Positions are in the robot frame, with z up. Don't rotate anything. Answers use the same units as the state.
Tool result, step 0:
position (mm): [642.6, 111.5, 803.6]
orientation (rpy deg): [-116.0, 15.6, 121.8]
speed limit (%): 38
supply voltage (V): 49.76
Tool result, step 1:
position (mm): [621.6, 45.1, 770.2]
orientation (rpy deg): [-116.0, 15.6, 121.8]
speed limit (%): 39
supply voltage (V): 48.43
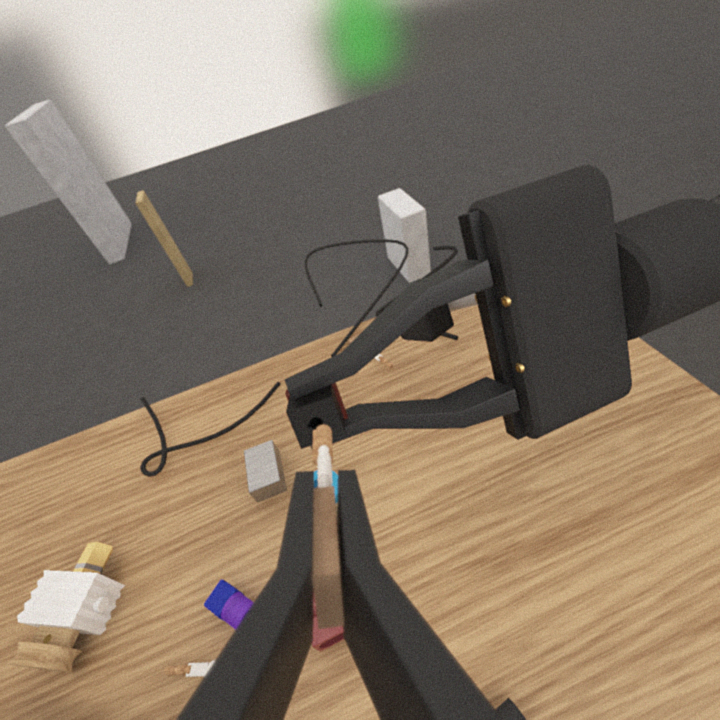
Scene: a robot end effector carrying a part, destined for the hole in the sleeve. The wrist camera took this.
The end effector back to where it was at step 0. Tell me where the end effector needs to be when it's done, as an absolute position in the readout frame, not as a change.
[642.6, 111.5, 803.6]
